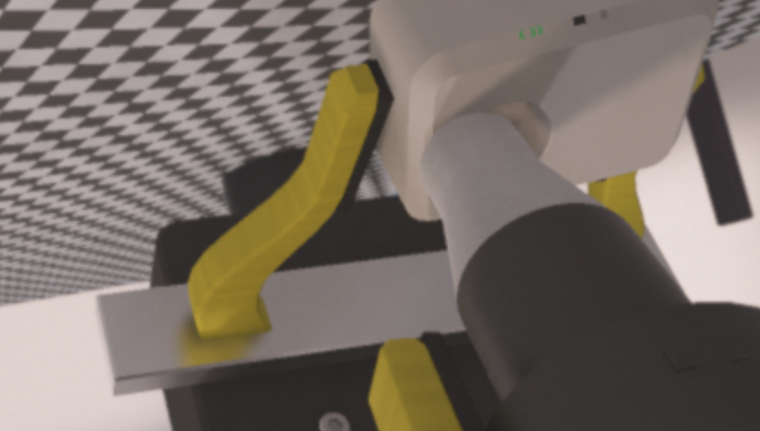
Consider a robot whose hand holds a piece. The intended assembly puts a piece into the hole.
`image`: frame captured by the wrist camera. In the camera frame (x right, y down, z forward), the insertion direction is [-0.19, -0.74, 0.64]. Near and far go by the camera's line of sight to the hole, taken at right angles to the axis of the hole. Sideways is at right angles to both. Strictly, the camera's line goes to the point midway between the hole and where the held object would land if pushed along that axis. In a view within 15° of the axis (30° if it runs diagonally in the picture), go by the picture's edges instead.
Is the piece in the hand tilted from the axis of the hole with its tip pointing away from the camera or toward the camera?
Away
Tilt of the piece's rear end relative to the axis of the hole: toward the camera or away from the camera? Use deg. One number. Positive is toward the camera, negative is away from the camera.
11.8
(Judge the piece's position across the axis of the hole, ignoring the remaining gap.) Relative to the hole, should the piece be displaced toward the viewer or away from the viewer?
Away from the viewer
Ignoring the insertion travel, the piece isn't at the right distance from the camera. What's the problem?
It's too close to the camera.
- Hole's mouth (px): [498, 149]
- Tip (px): [468, 156]
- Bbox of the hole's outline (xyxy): [445, 103, 552, 191]
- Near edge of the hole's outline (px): [478, 116]
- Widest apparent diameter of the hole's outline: 118 px
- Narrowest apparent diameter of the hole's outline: 73 px
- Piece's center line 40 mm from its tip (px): [621, 397]
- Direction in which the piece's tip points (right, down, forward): [-0.08, -0.63, 0.77]
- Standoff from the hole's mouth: 1.3 mm
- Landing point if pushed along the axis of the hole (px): [464, 149]
